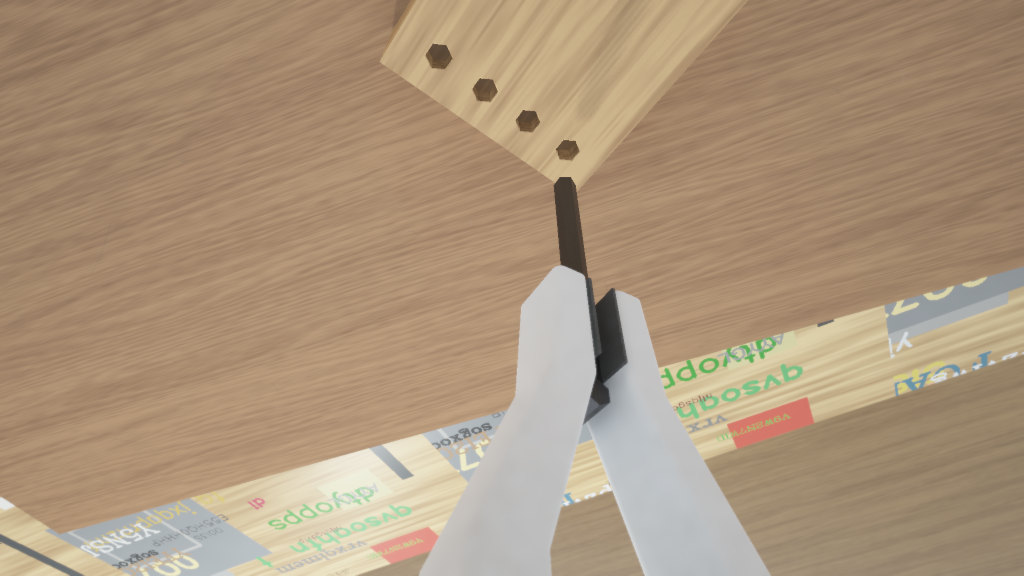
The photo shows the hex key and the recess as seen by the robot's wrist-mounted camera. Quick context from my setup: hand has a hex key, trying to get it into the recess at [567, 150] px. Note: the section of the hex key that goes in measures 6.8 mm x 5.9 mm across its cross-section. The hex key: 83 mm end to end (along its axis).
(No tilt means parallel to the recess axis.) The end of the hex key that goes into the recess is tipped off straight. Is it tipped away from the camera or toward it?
toward
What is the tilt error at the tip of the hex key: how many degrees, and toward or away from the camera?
6° toward the camera
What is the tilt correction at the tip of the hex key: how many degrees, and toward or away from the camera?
6° away from the camera
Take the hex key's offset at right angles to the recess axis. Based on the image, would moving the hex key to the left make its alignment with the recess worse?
Yes
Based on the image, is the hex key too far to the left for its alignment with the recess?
Yes
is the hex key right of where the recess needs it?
no
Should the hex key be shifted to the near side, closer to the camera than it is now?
Yes
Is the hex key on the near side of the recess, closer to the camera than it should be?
No
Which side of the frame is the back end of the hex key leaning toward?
Left
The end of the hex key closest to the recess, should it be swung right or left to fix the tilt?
It should be swung left.
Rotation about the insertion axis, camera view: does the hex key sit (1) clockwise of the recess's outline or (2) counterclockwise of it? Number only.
2
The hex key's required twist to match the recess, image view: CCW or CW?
CW
